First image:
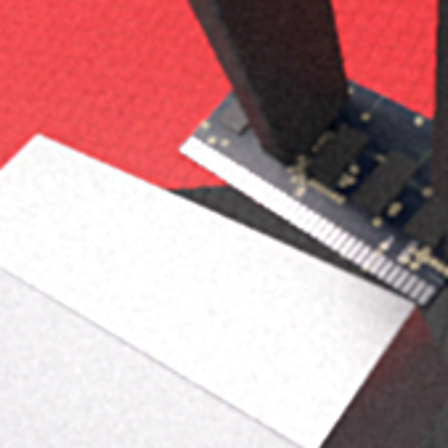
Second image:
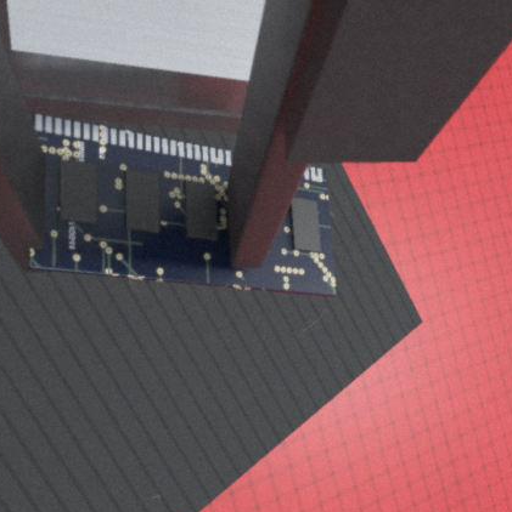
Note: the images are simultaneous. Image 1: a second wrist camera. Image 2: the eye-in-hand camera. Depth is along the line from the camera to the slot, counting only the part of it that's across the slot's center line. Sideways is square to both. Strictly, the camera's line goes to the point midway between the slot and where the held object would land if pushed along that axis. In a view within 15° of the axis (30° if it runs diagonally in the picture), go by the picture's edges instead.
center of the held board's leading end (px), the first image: (288, 221)
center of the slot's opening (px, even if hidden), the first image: (266, 272)
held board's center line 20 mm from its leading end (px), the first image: (352, 148)
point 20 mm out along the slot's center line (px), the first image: (324, 199)
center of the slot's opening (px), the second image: (181, 109)
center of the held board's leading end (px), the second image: (193, 144)
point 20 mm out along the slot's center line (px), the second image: (190, 191)
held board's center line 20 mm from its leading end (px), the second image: (196, 226)
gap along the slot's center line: 10 mm
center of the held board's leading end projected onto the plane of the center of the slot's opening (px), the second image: (188, 102)
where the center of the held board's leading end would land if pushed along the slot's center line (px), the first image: (257, 260)
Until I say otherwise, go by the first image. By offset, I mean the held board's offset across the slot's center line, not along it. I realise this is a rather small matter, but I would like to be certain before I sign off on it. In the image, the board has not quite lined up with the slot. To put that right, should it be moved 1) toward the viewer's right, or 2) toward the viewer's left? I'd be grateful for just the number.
1
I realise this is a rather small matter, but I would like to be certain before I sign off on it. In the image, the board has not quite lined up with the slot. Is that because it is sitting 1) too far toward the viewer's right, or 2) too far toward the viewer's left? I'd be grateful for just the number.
2
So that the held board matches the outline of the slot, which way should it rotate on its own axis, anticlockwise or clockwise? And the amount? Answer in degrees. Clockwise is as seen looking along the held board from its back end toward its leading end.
2 degrees clockwise
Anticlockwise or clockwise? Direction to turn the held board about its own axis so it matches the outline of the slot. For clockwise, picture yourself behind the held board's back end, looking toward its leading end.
clockwise
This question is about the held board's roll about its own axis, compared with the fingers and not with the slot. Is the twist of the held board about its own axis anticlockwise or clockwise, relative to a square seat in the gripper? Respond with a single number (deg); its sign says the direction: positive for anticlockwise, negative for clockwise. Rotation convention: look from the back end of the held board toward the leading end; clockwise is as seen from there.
-22
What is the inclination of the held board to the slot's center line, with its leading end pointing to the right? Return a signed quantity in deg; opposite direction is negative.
-2
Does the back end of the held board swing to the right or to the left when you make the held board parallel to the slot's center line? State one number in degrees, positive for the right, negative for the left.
-2
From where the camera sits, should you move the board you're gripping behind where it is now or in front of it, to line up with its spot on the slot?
Behind
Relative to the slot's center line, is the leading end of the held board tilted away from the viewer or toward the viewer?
away
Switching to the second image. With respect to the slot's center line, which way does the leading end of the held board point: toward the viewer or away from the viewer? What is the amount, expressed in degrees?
9 degrees away
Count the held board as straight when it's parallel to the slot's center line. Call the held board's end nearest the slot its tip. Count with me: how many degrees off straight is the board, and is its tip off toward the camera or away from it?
9 degrees, away from the camera.
